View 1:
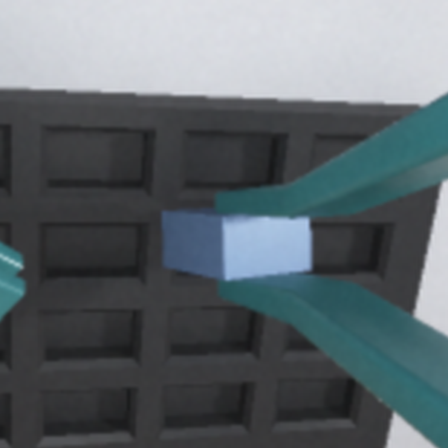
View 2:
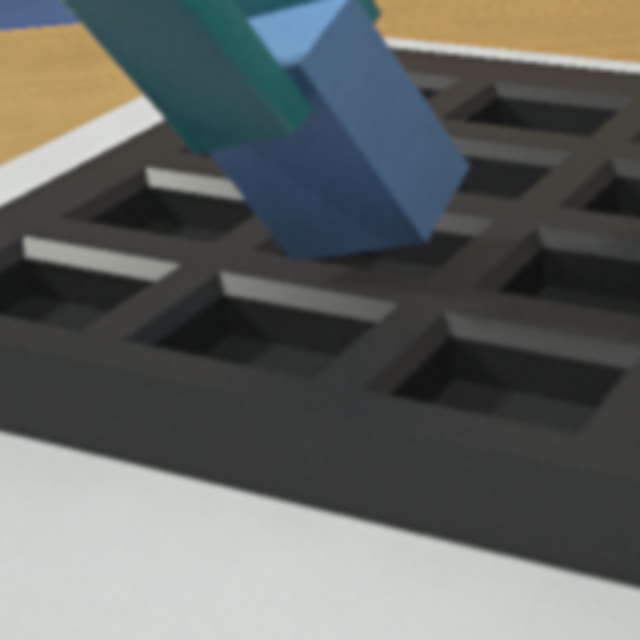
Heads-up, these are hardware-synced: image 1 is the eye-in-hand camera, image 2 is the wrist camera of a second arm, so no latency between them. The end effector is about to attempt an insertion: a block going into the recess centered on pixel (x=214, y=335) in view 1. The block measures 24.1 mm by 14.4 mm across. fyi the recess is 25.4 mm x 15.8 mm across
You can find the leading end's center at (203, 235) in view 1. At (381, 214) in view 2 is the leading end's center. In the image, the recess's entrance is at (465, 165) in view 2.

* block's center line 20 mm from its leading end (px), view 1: (243, 240)
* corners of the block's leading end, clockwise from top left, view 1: (161, 211), (240, 206), (242, 258), (163, 266)
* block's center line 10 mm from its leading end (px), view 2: (343, 161)
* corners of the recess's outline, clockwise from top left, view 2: (372, 174), (423, 138), (555, 156), (511, 194)
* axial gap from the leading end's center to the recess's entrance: 9 mm
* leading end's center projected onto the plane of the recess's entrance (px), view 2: (386, 274)
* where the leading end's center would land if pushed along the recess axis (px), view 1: (197, 221)

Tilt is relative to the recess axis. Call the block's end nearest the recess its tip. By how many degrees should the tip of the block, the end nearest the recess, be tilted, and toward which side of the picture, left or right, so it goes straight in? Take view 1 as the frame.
24.3° to the right

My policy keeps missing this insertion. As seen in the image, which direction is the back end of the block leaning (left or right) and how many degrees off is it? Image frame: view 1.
Right, 24.3 degrees

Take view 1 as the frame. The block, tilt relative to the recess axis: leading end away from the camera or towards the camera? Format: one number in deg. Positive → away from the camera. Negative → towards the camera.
12.3

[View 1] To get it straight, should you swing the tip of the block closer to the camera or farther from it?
closer

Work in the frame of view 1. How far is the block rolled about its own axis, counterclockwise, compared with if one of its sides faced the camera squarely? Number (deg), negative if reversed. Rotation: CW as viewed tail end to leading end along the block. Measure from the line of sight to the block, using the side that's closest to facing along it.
10.5

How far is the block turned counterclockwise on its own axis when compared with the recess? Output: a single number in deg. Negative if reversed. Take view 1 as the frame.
-0.3

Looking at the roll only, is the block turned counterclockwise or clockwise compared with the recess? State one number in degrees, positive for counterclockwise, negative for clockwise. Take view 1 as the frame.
-0.3

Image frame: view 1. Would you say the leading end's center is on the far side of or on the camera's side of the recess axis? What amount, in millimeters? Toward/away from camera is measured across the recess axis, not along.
37 mm to the camera's side

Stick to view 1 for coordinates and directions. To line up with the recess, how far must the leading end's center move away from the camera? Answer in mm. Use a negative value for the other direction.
37

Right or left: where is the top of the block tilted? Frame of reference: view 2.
left

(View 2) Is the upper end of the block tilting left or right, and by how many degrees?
Left, 25.9 degrees
